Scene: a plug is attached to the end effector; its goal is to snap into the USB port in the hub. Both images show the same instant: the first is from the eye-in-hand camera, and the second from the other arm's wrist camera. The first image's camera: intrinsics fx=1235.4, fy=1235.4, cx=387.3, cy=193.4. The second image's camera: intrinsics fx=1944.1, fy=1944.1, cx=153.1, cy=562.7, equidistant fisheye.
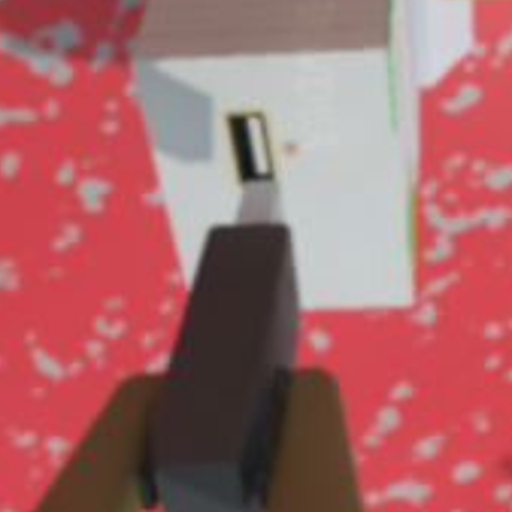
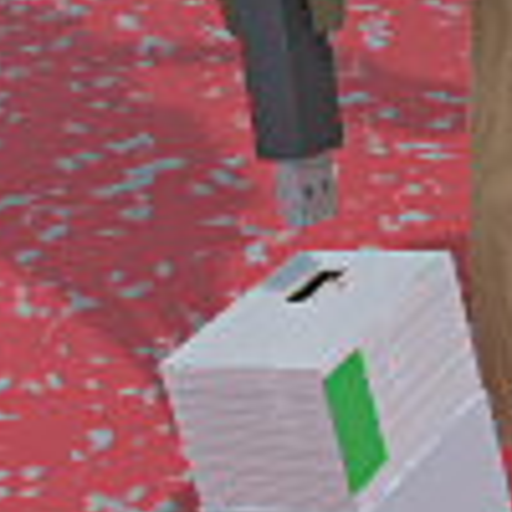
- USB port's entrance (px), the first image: (251, 149)
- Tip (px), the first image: (267, 221)
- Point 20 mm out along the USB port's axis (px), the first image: (233, 254)
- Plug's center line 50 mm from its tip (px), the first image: (204, 505)
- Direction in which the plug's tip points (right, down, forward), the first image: [0.03, -0.50, 0.86]
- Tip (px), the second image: (310, 221)
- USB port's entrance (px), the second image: (315, 286)
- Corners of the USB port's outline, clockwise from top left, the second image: (285, 301), (321, 271), (344, 271), (309, 301)
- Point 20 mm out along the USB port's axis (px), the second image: (287, 182)
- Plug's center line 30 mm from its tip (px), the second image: (286, 51)
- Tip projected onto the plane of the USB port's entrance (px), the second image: (328, 288)
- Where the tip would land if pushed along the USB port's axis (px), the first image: (277, 154)
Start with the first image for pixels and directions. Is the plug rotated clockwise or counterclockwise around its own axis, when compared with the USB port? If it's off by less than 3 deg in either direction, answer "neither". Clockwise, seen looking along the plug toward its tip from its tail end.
neither
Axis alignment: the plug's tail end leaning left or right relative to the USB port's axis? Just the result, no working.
Left
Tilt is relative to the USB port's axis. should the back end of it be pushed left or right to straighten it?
right
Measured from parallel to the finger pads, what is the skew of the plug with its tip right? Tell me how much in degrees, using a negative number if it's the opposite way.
0.0
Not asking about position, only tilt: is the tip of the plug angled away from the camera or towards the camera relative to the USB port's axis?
Away
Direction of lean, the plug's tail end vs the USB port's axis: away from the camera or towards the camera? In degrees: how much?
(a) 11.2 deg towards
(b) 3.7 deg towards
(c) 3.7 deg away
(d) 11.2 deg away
a
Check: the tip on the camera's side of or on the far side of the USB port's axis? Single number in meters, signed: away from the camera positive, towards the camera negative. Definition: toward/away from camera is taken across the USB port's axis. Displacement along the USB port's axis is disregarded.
0.0002
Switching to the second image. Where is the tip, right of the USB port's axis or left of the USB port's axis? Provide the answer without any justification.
Right
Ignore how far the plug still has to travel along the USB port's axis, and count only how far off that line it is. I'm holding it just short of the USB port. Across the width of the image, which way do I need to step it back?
To the left.
